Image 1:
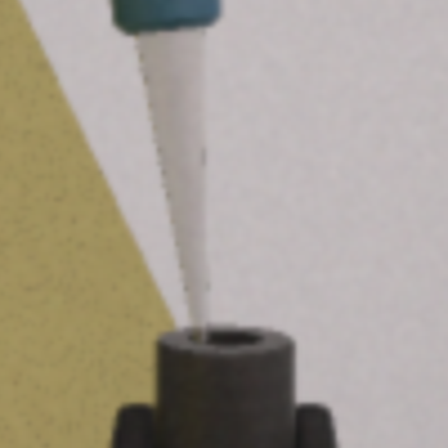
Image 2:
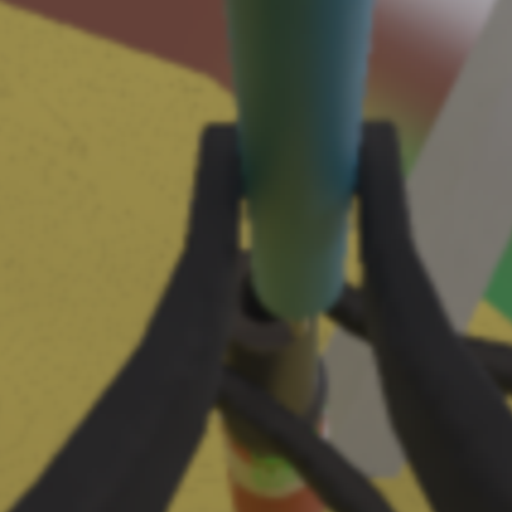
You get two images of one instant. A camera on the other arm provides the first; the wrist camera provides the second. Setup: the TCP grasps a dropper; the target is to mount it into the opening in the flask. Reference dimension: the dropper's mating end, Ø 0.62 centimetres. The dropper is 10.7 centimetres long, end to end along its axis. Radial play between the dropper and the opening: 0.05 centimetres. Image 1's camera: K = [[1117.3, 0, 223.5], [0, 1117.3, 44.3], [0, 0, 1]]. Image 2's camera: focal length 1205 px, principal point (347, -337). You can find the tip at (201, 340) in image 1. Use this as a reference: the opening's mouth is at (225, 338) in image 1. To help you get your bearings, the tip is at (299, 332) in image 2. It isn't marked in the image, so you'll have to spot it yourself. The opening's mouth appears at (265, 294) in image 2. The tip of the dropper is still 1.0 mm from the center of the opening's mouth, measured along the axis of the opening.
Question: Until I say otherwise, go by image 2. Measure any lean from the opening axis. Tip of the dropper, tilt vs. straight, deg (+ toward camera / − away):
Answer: -8.0°
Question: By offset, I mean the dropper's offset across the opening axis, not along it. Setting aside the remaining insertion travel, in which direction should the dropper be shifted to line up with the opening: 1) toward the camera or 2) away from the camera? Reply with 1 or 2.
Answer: 2
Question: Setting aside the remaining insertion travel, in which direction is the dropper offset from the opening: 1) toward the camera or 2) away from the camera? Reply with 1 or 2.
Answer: 1
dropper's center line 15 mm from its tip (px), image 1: (184, 175)
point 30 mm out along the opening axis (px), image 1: (229, 24)
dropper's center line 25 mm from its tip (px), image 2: (299, 279)
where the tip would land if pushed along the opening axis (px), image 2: (299, 336)
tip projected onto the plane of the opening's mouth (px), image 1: (201, 352)
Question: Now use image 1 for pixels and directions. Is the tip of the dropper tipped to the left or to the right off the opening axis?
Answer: right
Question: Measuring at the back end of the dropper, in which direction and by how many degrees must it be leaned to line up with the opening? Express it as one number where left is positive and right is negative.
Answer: -6.7°
